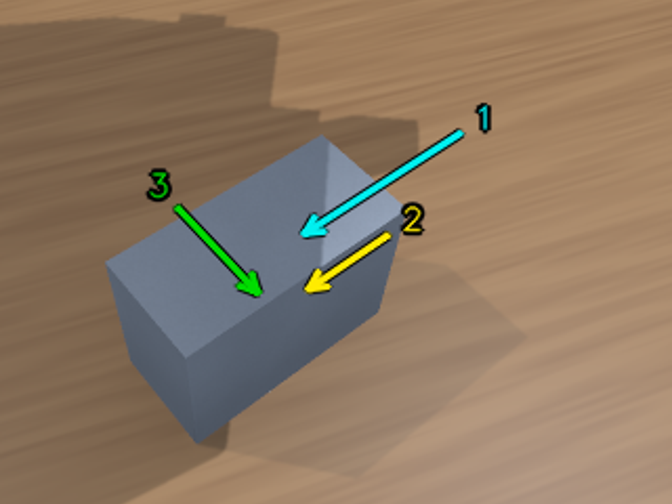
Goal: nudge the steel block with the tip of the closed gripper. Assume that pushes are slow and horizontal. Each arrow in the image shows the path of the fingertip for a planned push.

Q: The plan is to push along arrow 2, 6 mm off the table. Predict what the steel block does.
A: It slides along with almost no turn.
